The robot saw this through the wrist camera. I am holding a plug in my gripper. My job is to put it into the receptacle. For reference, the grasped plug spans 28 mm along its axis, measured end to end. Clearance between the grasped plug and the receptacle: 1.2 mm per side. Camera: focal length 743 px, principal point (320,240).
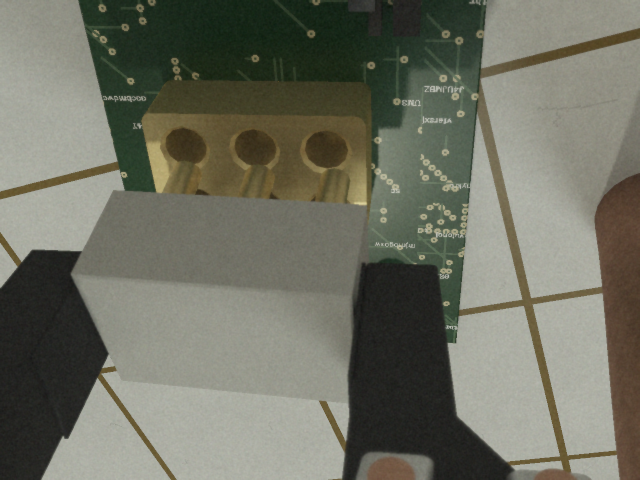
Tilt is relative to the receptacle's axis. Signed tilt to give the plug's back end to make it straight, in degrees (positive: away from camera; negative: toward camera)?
-10°

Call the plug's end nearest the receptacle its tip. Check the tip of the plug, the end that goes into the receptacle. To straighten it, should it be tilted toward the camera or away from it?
Away from it

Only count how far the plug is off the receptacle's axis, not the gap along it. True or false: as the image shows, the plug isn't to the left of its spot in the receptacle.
True

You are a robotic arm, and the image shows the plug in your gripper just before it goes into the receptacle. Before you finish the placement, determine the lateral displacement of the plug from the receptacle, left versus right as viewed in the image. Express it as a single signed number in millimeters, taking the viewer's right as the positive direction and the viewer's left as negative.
+2.3 mm

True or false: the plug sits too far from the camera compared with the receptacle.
False
